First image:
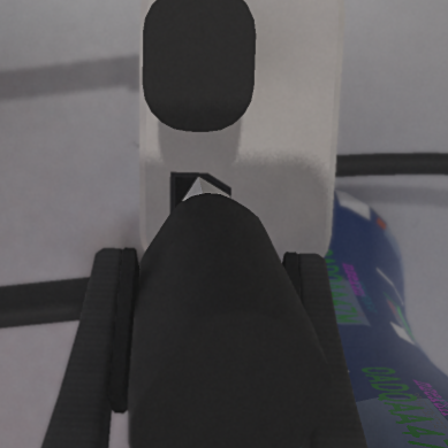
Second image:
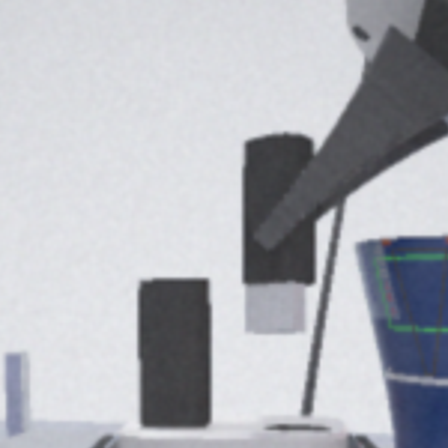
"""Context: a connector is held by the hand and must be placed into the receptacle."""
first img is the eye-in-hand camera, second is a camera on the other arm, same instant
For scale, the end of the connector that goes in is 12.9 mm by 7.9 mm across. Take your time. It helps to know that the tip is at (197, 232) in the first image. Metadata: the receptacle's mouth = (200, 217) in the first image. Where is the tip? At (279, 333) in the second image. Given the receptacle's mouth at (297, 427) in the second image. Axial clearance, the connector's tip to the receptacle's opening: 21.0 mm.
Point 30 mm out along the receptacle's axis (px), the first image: (194, 289)
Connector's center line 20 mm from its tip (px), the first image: (207, 289)
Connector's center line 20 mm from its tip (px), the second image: (279, 243)
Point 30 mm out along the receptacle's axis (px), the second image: (299, 292)
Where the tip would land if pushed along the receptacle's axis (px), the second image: (278, 427)
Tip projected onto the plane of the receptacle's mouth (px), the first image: (200, 191)

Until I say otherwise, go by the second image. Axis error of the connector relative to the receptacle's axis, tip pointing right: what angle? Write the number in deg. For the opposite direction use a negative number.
0

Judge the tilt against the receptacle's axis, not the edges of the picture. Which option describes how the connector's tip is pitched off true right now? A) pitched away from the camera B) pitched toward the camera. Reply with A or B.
B

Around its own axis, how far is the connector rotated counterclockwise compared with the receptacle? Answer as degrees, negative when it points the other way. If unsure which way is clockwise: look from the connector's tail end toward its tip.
-32

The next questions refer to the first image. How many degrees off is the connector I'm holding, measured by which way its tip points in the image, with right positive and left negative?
-5°

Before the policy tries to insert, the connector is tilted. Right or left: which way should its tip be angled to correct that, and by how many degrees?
Right, 5 degrees
